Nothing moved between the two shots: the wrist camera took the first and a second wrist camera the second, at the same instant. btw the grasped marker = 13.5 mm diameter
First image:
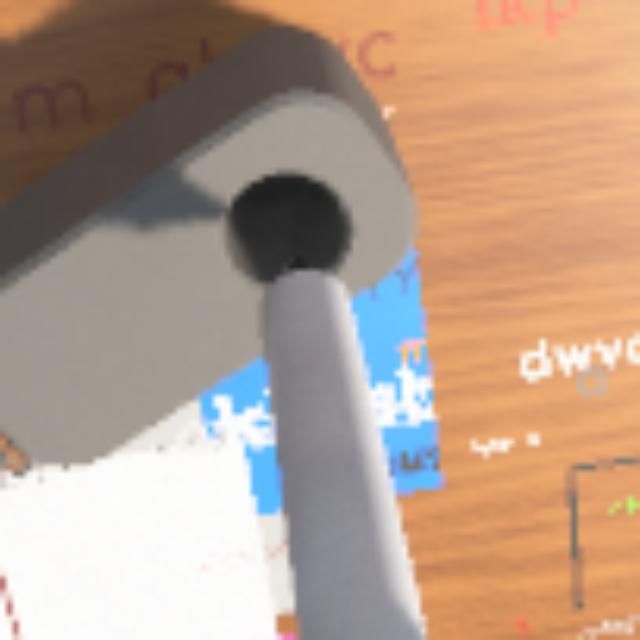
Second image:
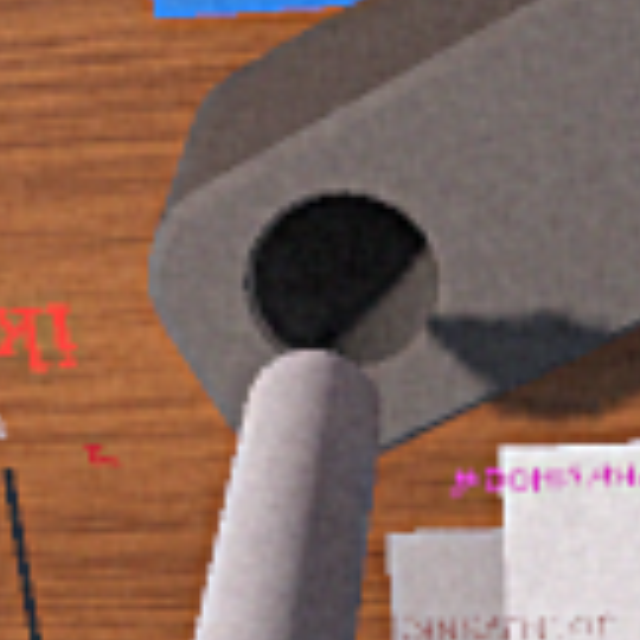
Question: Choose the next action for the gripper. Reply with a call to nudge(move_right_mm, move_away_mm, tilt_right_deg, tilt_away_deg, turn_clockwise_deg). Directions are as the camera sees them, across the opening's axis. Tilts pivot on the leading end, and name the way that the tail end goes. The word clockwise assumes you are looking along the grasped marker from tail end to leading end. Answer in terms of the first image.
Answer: nudge(-1.1, 0.2, 0, 0, 0)
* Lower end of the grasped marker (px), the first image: (296, 261)
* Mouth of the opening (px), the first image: (285, 233)
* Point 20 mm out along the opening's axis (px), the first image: (293, 284)
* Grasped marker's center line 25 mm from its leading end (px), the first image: (308, 332)
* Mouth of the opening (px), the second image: (345, 285)
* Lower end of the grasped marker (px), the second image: (328, 335)
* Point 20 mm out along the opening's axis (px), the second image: (332, 365)
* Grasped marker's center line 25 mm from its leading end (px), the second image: (309, 444)
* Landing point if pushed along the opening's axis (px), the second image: (336, 288)
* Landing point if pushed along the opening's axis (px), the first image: (291, 231)
